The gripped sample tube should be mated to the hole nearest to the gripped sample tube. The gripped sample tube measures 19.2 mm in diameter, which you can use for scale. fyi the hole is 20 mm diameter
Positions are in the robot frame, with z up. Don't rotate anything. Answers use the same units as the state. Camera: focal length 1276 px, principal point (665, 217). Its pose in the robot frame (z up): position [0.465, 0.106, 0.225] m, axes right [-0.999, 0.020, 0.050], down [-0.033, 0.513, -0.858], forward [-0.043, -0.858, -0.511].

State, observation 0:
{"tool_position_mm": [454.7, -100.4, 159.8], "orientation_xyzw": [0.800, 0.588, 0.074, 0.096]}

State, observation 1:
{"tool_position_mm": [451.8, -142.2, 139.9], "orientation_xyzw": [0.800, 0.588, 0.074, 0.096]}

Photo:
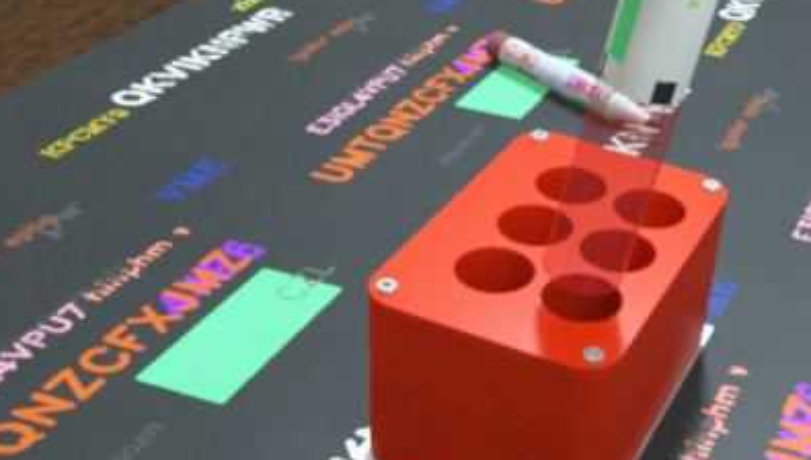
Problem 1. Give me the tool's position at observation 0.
[454.7, -100.4, 159.8]

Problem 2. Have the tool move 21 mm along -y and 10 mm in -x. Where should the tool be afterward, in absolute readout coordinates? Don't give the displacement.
[441.8, -163.2, 139.9]

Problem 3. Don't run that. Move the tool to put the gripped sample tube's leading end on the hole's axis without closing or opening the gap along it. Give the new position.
[451.1, -142.6, 139.9]
